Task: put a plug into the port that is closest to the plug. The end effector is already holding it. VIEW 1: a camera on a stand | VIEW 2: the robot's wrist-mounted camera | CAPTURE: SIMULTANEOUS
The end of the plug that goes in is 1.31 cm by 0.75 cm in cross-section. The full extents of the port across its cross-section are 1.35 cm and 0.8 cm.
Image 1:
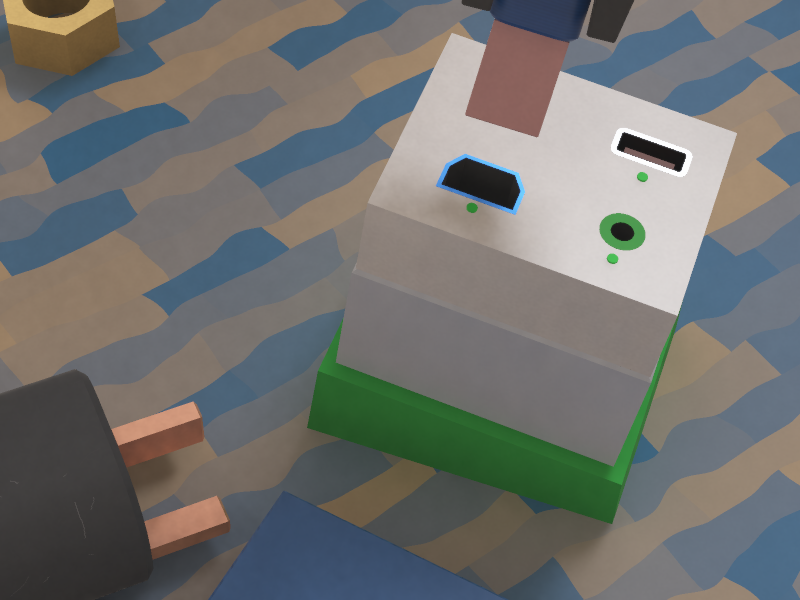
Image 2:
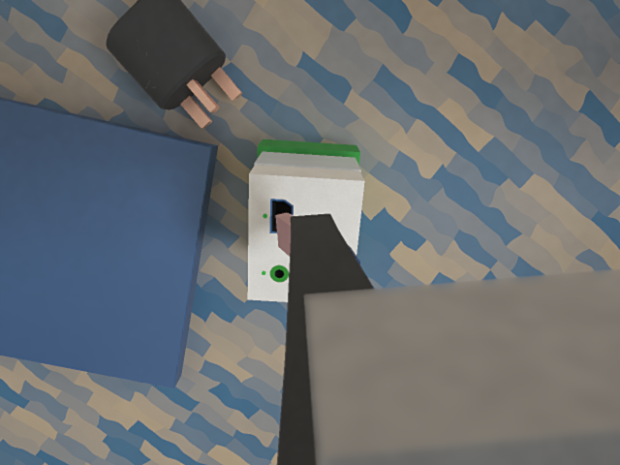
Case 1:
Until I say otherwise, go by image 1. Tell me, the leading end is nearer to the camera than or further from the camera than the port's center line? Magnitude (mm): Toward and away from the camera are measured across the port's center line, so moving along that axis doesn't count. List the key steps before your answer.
Image 1: leading end at [502, 120], port at [483, 181]
Image 2: leading end at [285, 228], port at [281, 216]
Let g be the gap along the axis, d the offset away from image 1's camera, and s the offset to the right in image 1
s ≈ 0.5 mm
In image 1 it looks 11.1 mm out along the axis: 0.66 g + 0.75 d = 11.1
In image 2 it looks 2.6 mm across the axis (right is positive): 0.95 d + 0.3 s = 2.6
Solving: g = 13.9 mm, d = 2.6 mm
Final answer: 2.6 mm further
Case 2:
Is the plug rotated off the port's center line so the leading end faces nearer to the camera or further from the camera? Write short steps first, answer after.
If it were straight, the plug would be seen about 43° from end-on
It's seen about 72° from end-on
Its tail end leans 72 - 43 = 29° further from the camera, so its leading end points nearer to the camera
Final answer: Nearer
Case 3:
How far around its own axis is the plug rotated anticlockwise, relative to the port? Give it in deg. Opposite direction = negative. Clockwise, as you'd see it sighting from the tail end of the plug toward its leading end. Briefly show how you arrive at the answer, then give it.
Across its leading end, its midline runs from [466, 109] to [538, 131]
Matched to the port, that would run from [467, 107] to [538, 132]
So it's rolled about 7° anticlockwise
Final answer: 7
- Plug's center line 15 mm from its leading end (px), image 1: [528, 39]
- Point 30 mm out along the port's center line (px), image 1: [514, 64]
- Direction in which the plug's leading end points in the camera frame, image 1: [-0.27, 0.87, 0.42]
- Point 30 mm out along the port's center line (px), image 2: [275, 243]
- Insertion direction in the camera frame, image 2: [0.01, -0.35, 0.94]
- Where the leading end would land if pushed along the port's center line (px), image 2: [287, 217]
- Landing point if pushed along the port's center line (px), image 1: [489, 171]
